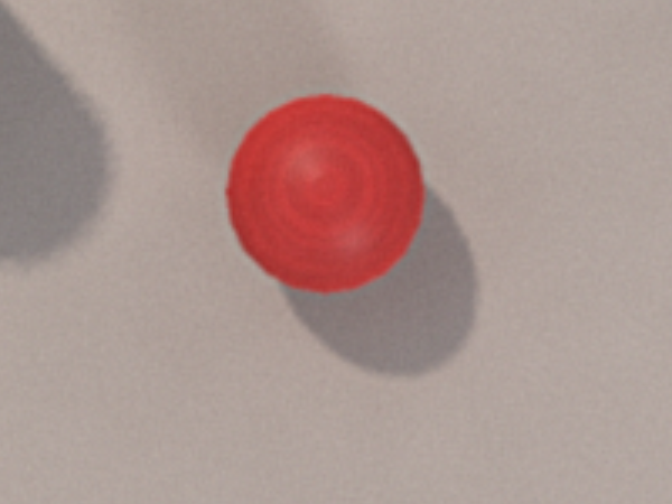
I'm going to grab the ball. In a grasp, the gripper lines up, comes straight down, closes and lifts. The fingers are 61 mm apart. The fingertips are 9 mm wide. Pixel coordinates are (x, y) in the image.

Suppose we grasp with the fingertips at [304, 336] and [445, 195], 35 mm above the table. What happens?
It slips out as the fingers close.
